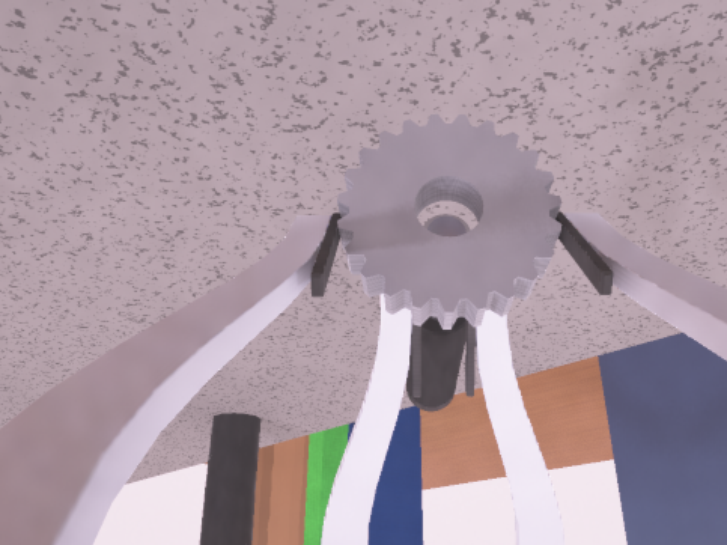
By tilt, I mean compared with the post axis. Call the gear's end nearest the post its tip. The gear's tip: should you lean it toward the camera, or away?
toward
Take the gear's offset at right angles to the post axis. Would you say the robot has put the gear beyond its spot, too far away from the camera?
No
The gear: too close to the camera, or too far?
Too close
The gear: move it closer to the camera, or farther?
Farther
